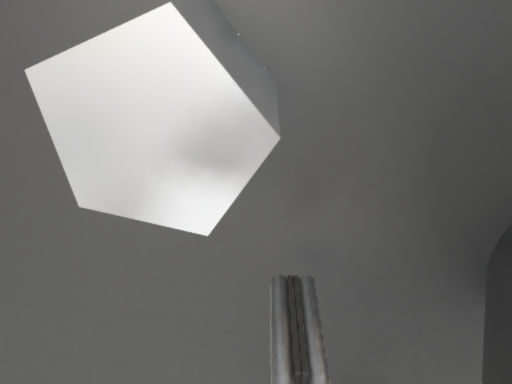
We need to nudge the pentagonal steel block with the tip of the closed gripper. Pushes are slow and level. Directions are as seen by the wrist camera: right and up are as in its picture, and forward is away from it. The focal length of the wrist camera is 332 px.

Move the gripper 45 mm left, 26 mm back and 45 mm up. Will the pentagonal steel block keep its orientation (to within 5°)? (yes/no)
no
